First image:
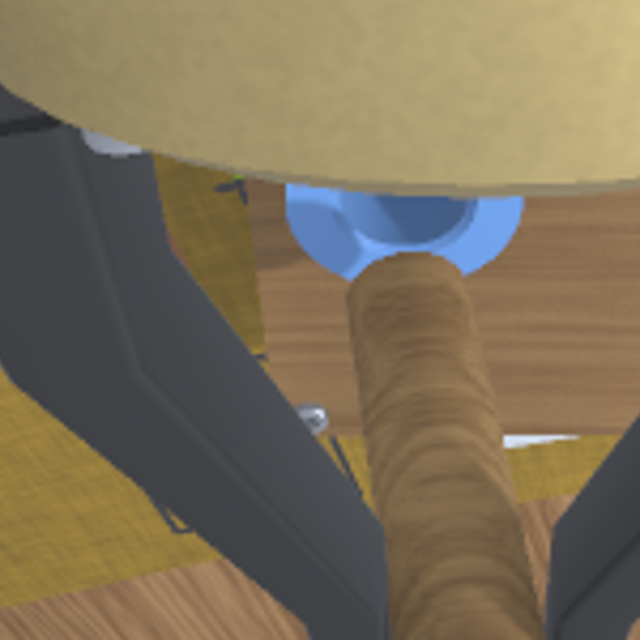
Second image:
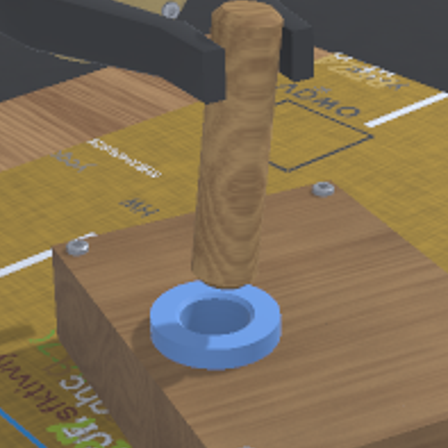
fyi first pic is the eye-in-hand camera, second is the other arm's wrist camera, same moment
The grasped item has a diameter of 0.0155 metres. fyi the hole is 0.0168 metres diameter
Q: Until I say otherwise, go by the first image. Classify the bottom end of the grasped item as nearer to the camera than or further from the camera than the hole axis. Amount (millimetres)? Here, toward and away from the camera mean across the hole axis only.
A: further, 5 mm
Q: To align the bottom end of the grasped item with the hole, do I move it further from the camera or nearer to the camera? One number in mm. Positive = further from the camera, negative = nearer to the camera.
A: -5
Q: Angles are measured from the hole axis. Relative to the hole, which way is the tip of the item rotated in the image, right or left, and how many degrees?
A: Left, 6 degrees
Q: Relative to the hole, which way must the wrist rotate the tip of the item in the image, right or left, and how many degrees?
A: Right, 6 degrees
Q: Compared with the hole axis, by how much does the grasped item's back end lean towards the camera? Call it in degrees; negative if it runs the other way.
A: 0
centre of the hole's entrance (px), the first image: (404, 203)
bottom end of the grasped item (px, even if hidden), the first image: (405, 287)
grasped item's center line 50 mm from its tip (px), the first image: (461, 600)
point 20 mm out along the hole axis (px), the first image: (404, 301)
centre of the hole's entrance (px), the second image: (215, 313)
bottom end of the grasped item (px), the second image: (223, 278)
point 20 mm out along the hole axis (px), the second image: (213, 239)
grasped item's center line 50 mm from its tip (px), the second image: (242, 75)
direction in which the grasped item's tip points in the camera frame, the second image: [-0.06, 0.94, 0.33]
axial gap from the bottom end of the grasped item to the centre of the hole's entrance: 12 mm
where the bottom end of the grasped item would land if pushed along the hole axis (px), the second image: (224, 322)
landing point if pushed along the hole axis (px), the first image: (405, 230)
